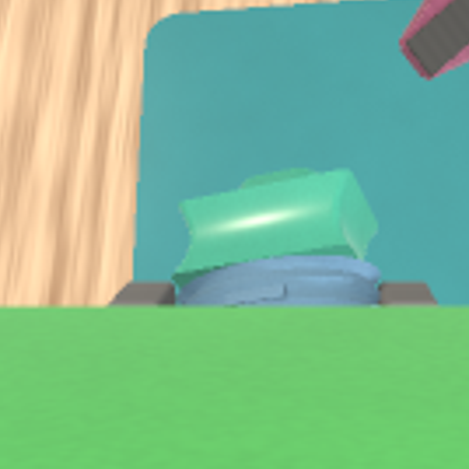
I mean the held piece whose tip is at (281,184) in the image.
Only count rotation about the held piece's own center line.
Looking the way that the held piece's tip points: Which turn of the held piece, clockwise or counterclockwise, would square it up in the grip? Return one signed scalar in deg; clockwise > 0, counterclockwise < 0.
19.1
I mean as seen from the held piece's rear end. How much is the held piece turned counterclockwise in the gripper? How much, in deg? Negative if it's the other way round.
19.1
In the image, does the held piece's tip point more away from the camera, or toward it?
Away
